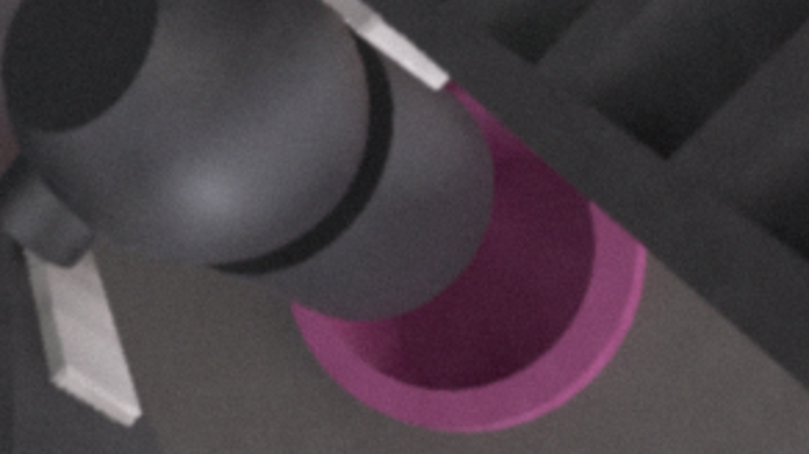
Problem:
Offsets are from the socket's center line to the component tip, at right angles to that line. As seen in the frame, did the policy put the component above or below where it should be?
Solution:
Above
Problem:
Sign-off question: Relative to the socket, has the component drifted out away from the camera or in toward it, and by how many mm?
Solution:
Out away from the camera, 4 mm
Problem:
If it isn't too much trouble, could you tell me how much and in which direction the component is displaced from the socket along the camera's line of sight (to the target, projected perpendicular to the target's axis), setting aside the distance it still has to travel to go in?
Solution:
4 mm away from the camera
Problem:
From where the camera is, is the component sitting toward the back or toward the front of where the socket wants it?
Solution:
back
